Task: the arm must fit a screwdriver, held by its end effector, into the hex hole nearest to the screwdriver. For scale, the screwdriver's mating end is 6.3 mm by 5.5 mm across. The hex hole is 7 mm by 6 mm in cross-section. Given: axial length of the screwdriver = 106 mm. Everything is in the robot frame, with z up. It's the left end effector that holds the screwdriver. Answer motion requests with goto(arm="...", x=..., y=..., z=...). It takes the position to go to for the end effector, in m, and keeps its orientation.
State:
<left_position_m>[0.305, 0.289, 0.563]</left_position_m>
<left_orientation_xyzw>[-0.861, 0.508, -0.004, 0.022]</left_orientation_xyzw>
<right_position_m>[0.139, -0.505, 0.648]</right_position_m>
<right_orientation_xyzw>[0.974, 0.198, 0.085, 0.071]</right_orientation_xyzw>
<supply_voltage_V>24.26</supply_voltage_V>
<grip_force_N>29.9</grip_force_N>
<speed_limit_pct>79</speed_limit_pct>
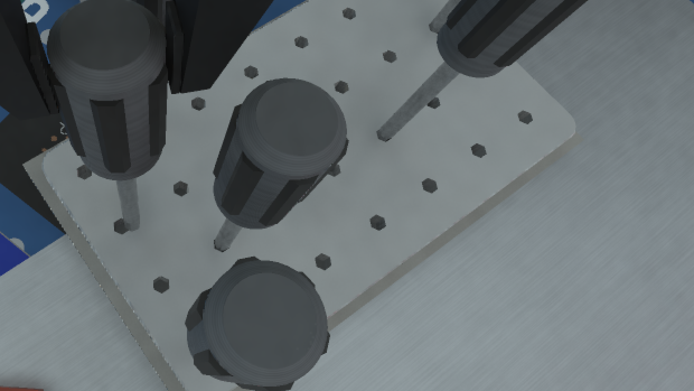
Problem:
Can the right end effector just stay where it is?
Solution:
goto(arm="right", x=0.139, y=-0.505, z=0.648)
